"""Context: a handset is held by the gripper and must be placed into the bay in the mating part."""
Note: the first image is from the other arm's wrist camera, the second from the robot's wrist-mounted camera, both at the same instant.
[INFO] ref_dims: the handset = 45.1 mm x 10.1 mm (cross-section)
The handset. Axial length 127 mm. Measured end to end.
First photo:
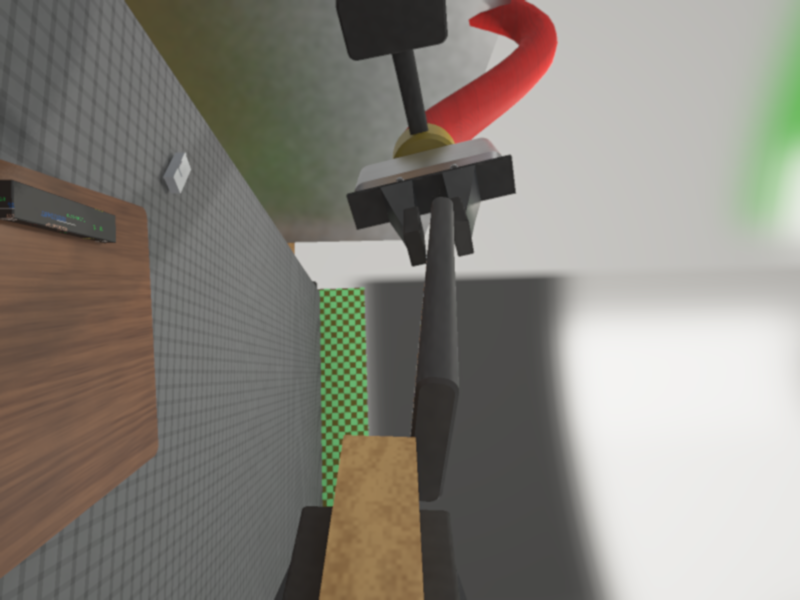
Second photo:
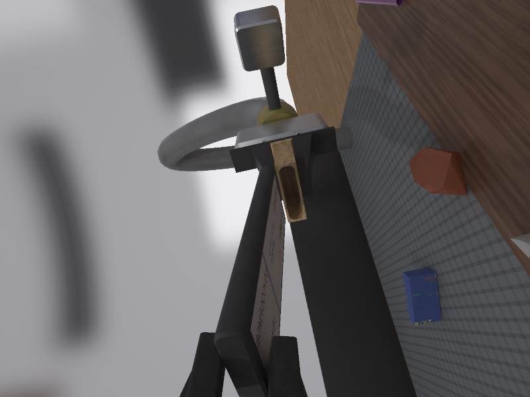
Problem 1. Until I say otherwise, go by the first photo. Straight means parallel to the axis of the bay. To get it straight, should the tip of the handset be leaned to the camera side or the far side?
Lean it 4° to the camera side.
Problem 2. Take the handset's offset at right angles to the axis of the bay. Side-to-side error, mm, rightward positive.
13.2 mm
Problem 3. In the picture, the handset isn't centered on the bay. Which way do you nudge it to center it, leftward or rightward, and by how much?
Leftward, 13.2 mm
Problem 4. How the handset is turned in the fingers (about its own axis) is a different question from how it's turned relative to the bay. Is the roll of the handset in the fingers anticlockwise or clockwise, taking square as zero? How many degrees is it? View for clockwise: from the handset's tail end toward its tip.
17° anticlockwise
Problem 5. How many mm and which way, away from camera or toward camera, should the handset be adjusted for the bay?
8.3 mm away from the camera.
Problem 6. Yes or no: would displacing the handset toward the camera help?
No
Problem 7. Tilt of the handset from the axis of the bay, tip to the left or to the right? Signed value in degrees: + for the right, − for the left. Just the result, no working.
-6
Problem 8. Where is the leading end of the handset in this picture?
[429, 448]
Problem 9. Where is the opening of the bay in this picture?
[376, 516]
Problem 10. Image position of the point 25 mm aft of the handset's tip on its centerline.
[432, 380]
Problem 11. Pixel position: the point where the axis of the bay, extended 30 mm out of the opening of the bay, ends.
[380, 425]
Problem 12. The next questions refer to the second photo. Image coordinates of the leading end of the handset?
[273, 195]
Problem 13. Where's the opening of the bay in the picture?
[291, 194]
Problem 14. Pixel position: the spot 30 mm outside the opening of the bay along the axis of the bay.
[296, 217]
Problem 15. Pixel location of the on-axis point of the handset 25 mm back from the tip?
[270, 214]
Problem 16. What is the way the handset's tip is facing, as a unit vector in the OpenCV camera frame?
[0.09, -0.47, 0.88]
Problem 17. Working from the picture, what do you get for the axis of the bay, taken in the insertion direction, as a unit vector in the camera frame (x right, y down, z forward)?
[-0.02, -0.52, 0.86]
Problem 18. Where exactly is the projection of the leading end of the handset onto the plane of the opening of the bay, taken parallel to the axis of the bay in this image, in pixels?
[272, 187]
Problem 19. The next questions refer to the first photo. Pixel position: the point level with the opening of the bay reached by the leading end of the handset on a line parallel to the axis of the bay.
[433, 490]
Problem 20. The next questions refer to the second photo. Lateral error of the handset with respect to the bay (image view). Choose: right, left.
Left
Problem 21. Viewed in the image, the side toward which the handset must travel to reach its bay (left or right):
Right
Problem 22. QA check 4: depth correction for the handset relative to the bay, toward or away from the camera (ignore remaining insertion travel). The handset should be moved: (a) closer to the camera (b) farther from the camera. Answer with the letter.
b
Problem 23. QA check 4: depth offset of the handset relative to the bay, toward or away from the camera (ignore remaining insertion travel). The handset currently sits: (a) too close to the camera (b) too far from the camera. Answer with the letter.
a
